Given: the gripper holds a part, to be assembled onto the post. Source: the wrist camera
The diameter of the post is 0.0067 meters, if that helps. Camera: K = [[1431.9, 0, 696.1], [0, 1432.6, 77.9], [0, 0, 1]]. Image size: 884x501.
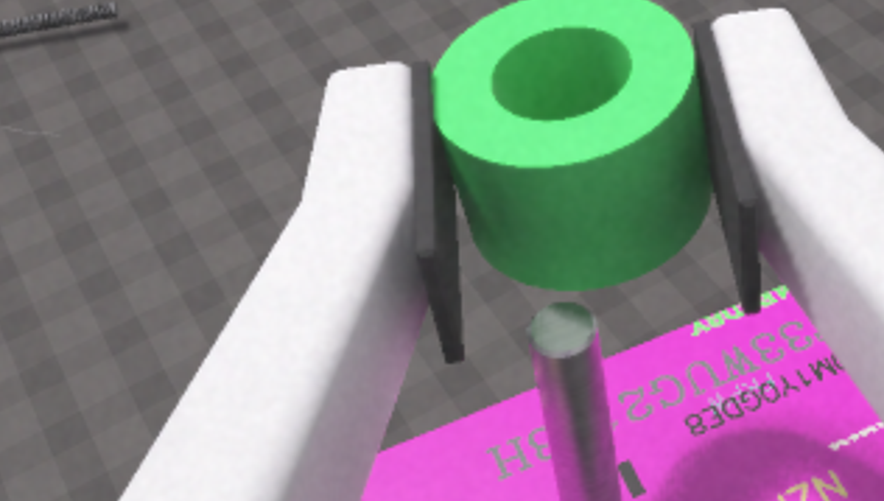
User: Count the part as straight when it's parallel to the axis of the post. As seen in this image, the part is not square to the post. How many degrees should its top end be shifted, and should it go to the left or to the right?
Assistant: 4 degrees, to the right
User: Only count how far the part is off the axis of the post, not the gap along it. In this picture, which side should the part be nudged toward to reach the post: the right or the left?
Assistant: It should be nudged toward the left.
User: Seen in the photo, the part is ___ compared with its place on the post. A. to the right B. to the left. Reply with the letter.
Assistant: A
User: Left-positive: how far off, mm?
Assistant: -4.6 mm
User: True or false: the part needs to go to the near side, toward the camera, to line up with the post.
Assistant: True
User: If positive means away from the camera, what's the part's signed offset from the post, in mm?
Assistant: +13.9 mm
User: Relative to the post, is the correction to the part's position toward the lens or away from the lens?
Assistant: Toward the lens
